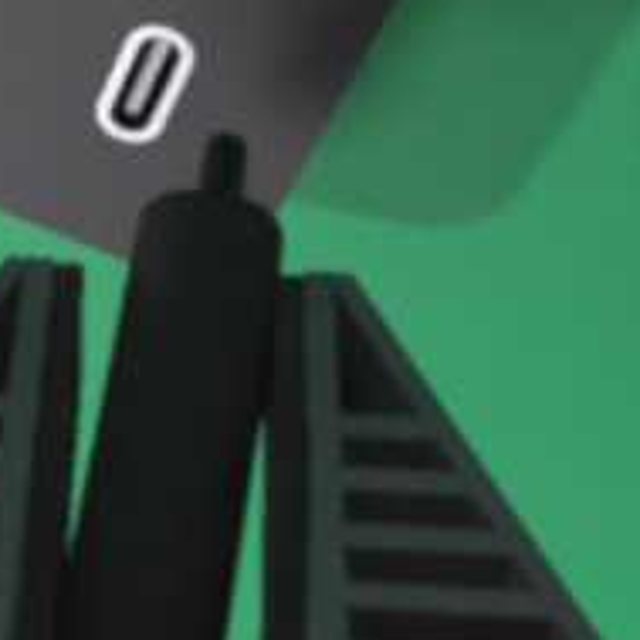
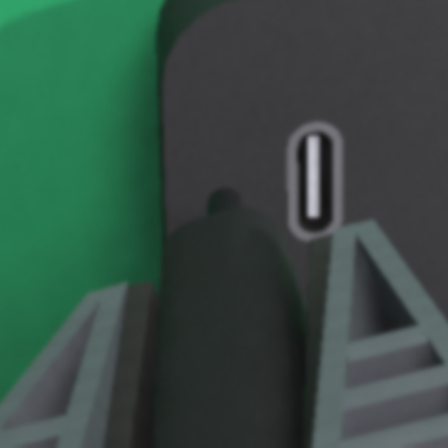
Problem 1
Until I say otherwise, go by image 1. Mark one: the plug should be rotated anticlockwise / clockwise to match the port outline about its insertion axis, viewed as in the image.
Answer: clockwise
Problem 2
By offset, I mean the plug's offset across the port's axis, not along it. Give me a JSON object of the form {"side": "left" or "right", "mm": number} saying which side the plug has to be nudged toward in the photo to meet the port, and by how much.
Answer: {"side": "left", "mm": 6}
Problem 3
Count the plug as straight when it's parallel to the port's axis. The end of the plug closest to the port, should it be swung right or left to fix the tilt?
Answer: It should be swung right.
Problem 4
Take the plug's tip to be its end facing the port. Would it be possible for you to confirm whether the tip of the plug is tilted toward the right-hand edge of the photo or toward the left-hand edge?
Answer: It is tilted toward the left-hand edge.
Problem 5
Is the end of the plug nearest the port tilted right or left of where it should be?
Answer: left
